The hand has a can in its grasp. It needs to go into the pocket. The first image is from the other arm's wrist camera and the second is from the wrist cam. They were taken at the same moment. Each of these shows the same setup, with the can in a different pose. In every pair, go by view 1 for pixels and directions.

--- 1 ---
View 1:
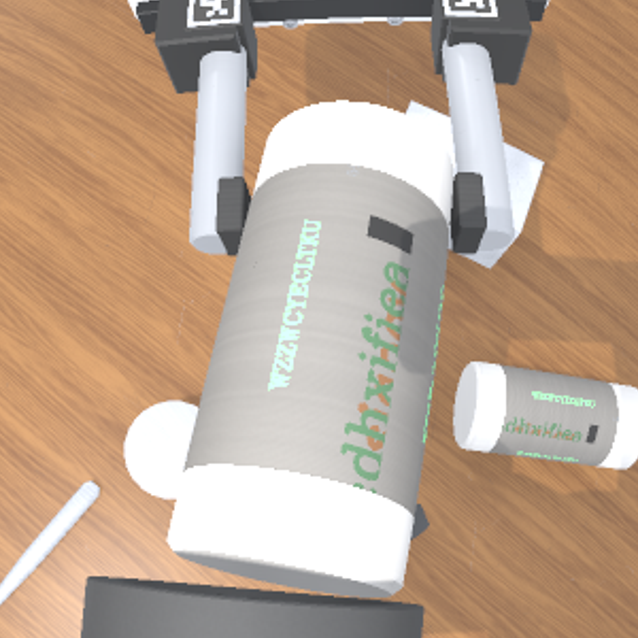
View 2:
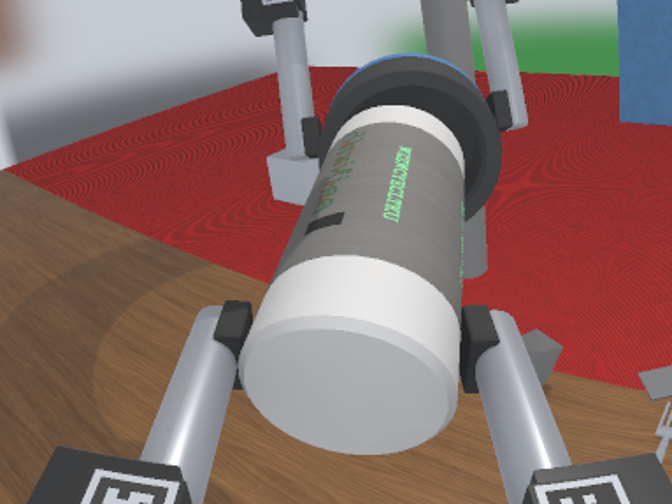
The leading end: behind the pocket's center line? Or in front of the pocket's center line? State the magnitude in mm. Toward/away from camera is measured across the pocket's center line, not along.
In front, 0.3 mm
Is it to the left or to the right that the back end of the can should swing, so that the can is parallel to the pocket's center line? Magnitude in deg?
Left, 7°
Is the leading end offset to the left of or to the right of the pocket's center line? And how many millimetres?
Right, 5.3 mm

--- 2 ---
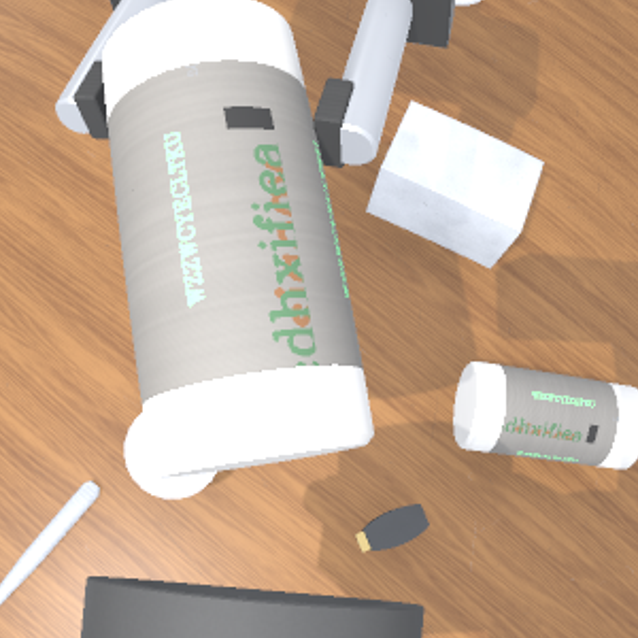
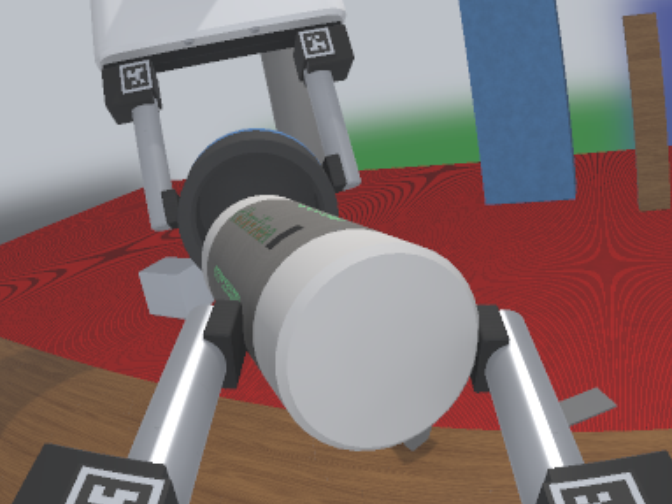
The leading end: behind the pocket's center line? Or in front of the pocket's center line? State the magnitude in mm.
Behind, 7.2 mm
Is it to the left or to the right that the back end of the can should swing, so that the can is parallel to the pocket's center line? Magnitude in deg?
Right, 14°
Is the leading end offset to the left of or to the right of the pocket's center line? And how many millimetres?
Left, 0.6 mm
